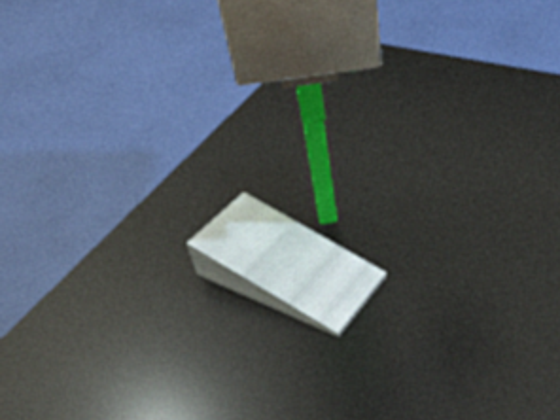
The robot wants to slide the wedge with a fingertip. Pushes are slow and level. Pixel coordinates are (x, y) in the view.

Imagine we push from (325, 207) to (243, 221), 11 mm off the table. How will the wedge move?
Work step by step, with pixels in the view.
In the view, it goes mostly left.
The center of mass is at (271, 257). Projected to the push's height, it's at (270, 253).
The push's line passes above the center of mass.
Pushing left, above the center of mass, turns it counterclockwise.
Answer: It slides, and turns counterclockwise by about 20° (seen from above).
